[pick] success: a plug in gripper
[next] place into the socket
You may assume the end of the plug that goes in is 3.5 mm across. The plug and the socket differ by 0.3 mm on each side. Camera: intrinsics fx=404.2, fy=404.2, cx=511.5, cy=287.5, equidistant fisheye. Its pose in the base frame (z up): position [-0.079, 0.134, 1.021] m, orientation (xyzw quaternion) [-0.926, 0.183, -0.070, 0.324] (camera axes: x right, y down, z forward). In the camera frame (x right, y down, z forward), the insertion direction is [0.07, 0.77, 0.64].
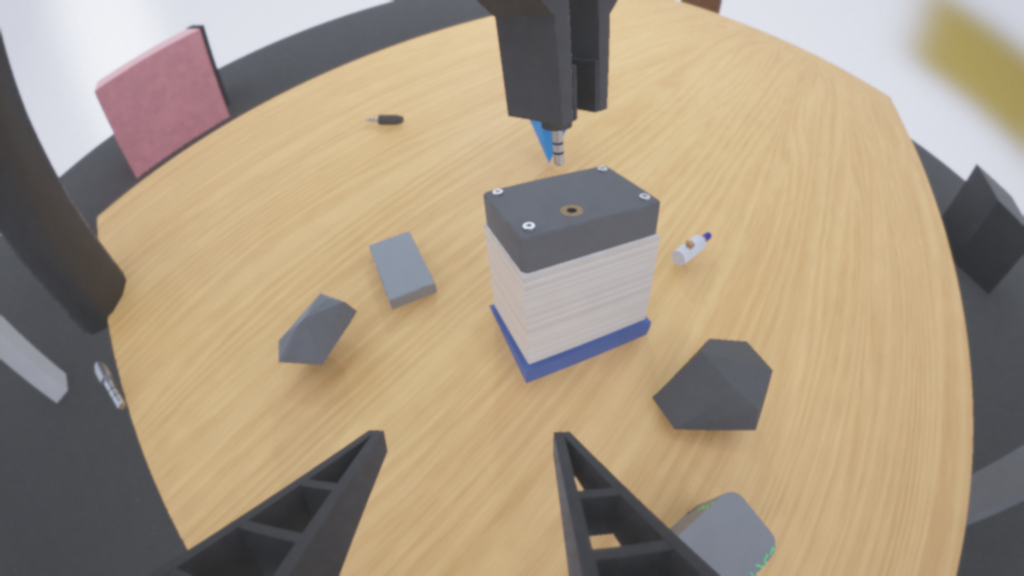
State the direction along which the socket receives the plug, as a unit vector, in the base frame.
[0.00, -0.22, -0.98]
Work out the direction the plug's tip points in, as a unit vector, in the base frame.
[0.05, -0.19, -0.98]
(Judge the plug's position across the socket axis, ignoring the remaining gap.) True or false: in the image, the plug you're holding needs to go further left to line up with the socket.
False
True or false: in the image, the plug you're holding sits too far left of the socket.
True
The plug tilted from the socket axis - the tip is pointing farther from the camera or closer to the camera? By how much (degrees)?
3 degrees farther
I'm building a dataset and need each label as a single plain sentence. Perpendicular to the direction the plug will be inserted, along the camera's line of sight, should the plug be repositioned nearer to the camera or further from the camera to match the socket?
It should be repositioned further from the camera.
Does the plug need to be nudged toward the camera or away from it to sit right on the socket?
Away from it
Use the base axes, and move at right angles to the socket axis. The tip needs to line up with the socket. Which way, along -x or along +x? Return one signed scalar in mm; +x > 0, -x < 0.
6.9
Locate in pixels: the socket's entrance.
(571, 210)
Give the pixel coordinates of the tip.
(559, 164)
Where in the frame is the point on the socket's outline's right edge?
(577, 210)
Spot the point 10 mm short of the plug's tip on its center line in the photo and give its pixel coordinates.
(557, 137)
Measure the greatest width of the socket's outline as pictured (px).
11
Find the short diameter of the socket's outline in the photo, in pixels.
5
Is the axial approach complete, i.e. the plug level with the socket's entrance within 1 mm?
No
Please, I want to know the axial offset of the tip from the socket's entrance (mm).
21.5
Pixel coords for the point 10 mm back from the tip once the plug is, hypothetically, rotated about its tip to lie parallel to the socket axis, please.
(558, 136)
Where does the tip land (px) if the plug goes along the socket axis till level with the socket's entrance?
(560, 219)
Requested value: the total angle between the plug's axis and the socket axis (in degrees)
3
